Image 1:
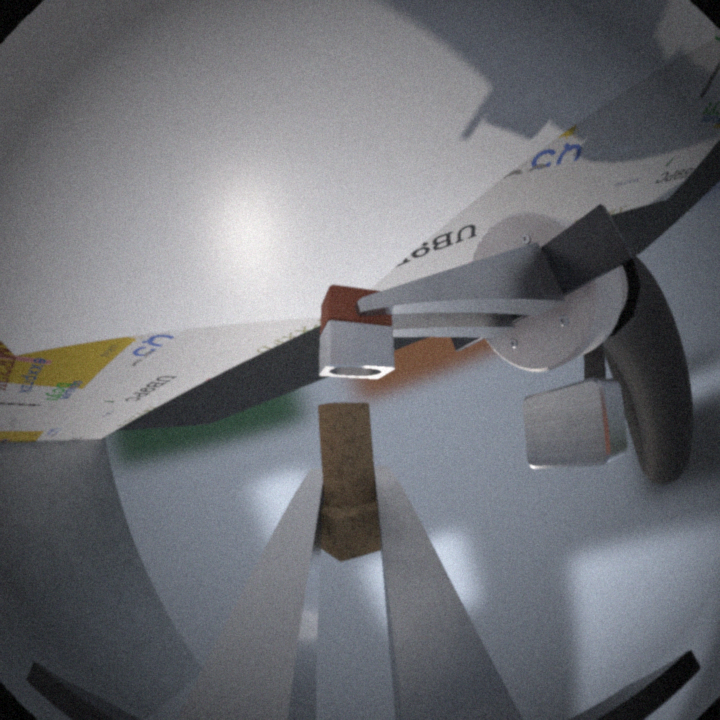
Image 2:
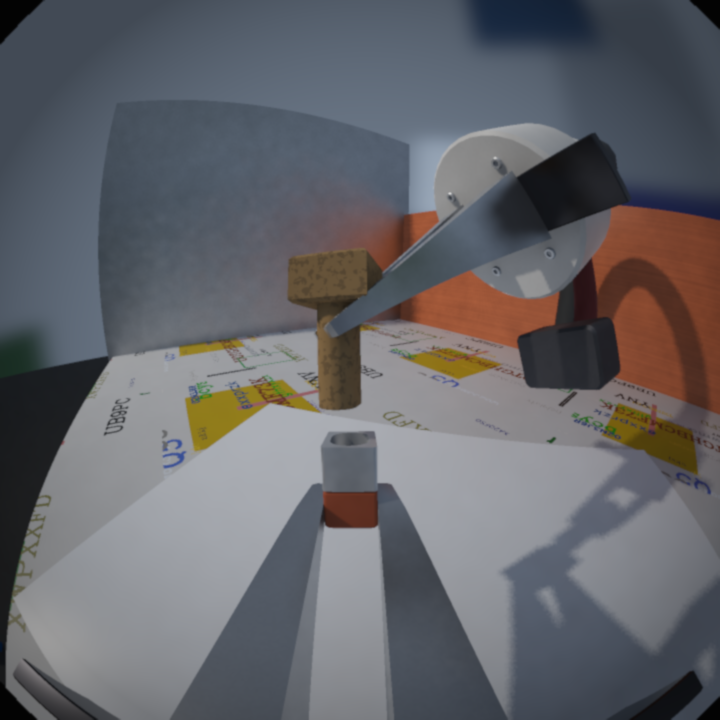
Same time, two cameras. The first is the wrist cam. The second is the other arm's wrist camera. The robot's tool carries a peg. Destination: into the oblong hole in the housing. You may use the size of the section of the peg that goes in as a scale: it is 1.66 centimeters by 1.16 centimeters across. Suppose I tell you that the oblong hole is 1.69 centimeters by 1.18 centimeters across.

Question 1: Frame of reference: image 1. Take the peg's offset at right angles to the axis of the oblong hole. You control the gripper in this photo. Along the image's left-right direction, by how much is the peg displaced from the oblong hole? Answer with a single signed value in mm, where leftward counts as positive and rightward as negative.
+4 mm
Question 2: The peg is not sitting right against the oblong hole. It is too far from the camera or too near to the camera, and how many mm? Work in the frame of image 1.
Too far from the camera, by 2 mm.
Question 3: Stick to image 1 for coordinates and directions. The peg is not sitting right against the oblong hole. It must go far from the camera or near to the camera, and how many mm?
Near to the camera, by 2 mm.
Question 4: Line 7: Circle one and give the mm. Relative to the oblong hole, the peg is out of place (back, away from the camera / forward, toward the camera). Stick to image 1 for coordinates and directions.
Back, away from the camera, 2 mm
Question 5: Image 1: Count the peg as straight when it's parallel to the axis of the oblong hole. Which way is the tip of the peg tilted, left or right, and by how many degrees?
Left, 3 degrees
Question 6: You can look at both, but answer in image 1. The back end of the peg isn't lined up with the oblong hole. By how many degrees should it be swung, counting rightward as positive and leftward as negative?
-3°
